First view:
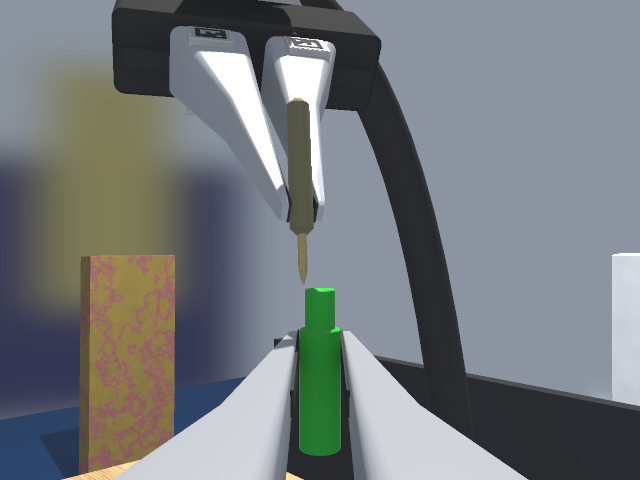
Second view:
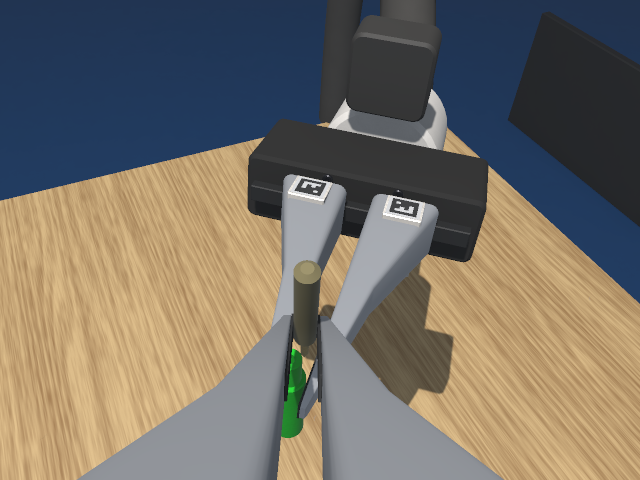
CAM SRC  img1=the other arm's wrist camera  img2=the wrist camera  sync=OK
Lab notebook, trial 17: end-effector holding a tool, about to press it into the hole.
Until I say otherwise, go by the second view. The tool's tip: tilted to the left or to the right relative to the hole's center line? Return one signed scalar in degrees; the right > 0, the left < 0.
1
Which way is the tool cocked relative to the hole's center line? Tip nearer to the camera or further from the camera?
Further
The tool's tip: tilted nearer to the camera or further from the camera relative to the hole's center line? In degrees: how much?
Further, 11 degrees
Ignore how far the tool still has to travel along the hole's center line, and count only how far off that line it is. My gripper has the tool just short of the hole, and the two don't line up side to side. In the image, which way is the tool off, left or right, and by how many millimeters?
Right, 4.5 mm
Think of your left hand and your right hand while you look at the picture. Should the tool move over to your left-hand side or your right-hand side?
It should move over to the left-hand side.
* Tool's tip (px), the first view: (303, 284)
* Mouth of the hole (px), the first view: (319, 288)
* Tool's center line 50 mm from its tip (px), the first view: (297, 106)
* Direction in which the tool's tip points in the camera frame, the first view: [0.04, 0.98, -0.19]
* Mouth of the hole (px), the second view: (289, 358)
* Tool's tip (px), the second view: (304, 356)
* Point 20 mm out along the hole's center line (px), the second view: (290, 318)
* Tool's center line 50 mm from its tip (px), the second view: (307, 272)
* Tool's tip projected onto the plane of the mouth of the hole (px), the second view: (304, 358)
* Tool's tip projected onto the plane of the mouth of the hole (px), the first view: (303, 289)
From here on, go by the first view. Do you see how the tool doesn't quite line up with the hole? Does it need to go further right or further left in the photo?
It needs to go further right.
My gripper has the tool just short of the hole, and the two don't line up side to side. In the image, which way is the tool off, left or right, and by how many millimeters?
Left, 4.4 mm
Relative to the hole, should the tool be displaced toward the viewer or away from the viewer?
Away from the viewer
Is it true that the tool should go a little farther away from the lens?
Yes
